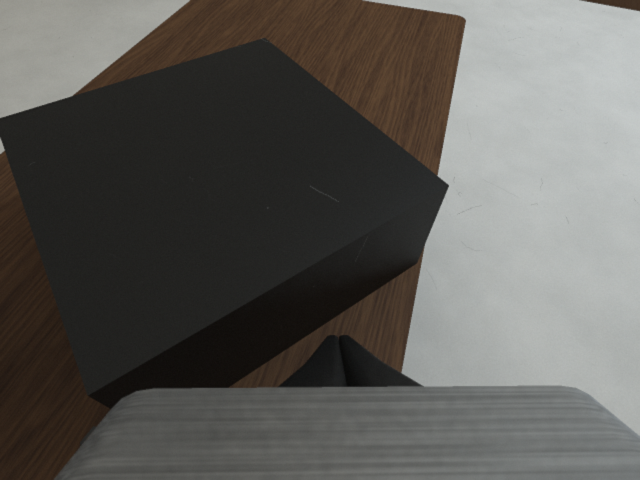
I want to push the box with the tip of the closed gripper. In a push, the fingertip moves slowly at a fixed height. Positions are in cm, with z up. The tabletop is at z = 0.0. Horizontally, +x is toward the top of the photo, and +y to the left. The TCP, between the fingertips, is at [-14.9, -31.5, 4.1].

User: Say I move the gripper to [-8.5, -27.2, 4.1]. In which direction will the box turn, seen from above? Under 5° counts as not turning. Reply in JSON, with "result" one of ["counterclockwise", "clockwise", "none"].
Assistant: {"result": "none"}

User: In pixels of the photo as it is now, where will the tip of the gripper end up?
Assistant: [239, 214]

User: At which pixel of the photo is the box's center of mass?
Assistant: [221, 196]
